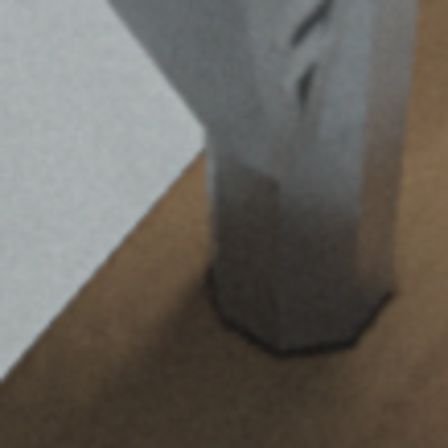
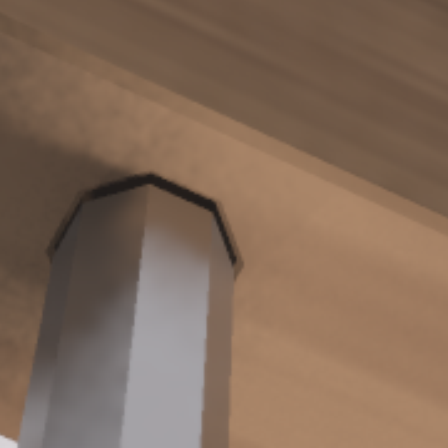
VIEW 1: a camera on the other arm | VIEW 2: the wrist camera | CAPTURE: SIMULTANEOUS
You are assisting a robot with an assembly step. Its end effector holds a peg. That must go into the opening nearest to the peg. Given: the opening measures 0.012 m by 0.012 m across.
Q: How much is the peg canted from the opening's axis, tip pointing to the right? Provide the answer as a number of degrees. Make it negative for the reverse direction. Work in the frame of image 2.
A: 0
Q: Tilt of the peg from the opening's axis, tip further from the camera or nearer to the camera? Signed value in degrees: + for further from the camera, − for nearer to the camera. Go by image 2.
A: 0
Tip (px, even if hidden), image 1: [300, 274]
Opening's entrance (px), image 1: [300, 274]
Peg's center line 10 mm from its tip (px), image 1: [301, 195]
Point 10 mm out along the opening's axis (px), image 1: [301, 196]
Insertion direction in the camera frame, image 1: [-0.01, 0.57, 0.82]
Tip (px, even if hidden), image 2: [144, 258]
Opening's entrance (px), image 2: [145, 257]
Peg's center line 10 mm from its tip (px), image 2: [134, 345]
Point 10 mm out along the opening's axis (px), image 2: [135, 343]
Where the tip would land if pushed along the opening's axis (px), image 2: [144, 257]
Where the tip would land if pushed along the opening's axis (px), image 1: [300, 275]
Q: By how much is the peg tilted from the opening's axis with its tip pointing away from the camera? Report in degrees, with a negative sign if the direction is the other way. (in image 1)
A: 0
